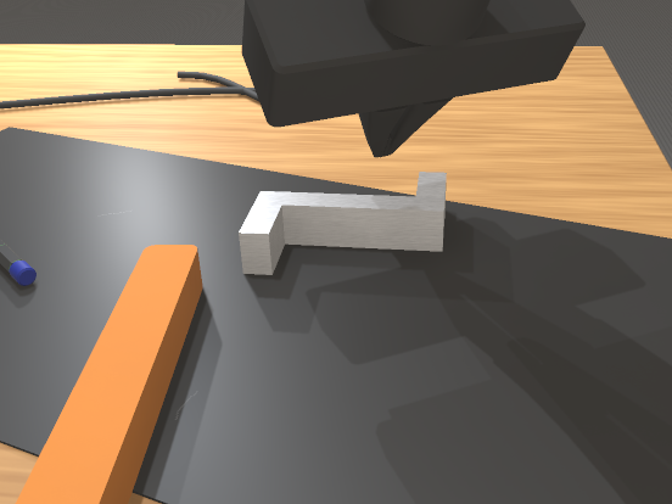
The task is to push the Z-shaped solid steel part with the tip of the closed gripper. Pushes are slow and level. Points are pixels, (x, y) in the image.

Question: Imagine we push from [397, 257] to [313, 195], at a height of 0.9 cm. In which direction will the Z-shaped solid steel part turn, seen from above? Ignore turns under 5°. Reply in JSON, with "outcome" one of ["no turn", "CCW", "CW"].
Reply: {"outcome": "CCW"}
